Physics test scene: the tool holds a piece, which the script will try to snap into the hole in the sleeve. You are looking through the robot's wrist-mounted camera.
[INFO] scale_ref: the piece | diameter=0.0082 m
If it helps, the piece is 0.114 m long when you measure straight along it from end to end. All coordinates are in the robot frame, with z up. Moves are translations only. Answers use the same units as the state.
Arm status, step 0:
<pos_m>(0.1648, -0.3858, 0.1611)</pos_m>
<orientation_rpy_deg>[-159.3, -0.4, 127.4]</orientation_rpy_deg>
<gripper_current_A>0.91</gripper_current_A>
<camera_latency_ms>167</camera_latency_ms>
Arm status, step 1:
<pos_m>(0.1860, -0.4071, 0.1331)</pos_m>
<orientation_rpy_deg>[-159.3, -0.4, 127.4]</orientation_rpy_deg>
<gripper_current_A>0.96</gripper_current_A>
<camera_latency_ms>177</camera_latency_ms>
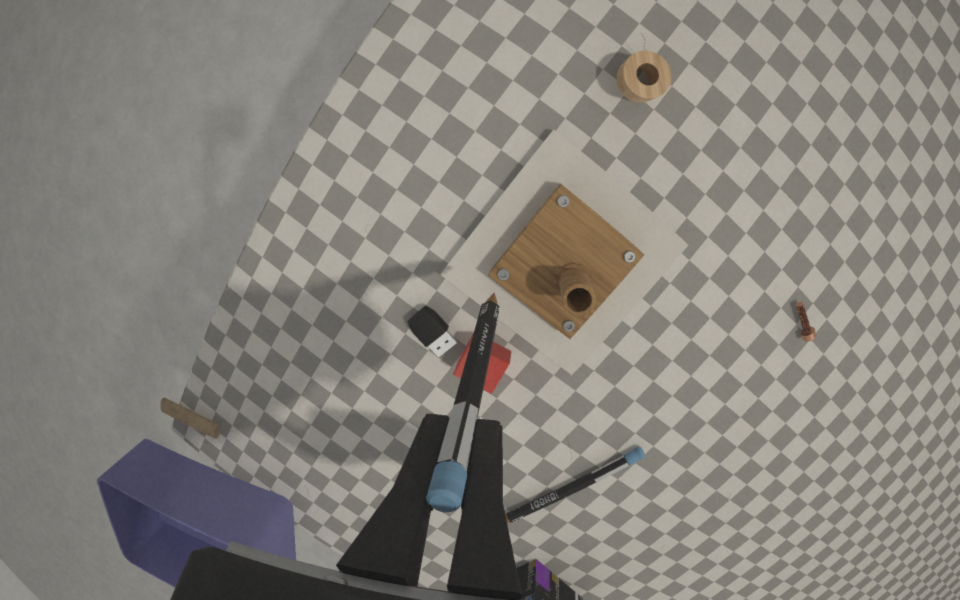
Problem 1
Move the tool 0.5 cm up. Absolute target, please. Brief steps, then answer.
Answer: Now at (0.1860, -0.4071, 0.1331)
Move by (0.0000, 0.0000, 0.0050)
x: 0.1860 + 0.0000 = 0.1860
y: -0.4071 + 0.0000 = -0.4071
z: 0.1331 + 0.0050 = 0.1381
Answer: (0.1860, -0.4071, 0.1381)
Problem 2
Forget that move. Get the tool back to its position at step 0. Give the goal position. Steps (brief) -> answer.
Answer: Now at (0.1860, -0.4071, 0.1331)
Move by (-0.0212, 0.0213, 0.0280)
x: 0.1860 - 0.0212 = 0.1648
y: -0.4071 + 0.0213 = -0.3858
z: 0.1331 + 0.0280 = 0.1611
Answer: (0.1648, -0.3858, 0.1611)
